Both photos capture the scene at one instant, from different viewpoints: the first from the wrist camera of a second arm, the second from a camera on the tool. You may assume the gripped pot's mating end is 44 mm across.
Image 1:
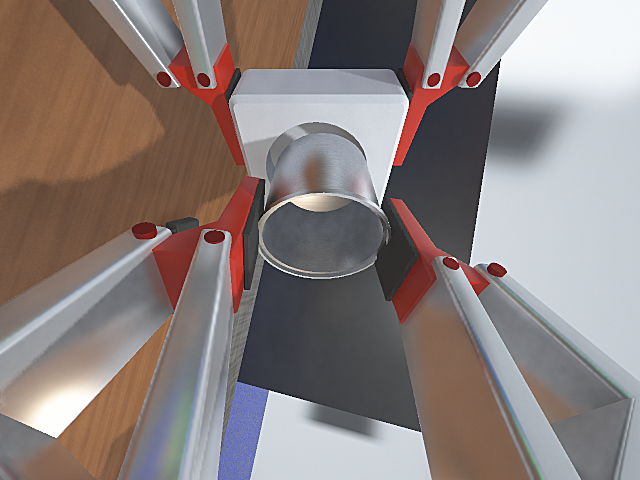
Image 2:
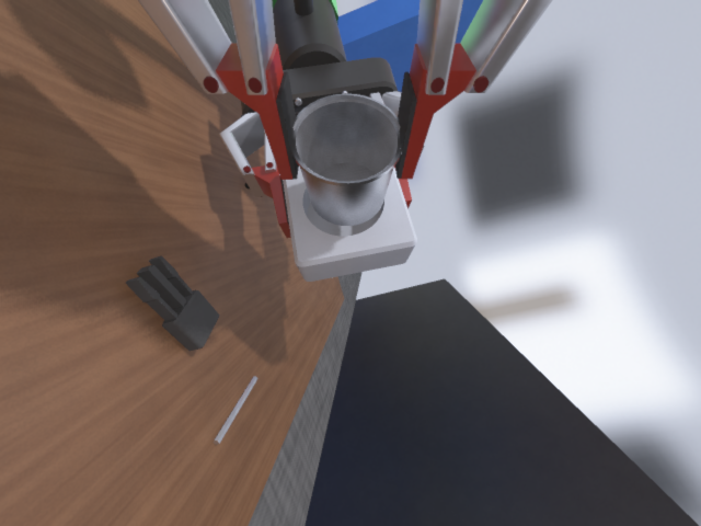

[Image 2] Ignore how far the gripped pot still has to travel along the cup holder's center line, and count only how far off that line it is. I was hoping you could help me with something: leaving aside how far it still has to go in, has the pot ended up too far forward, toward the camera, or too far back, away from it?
back

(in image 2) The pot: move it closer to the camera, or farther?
Closer

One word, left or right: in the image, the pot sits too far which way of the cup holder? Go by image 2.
right

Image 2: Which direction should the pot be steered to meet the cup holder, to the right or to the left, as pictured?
It should be steered to the left.

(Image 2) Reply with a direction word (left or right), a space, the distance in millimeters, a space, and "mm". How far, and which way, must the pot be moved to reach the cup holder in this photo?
left 2 mm
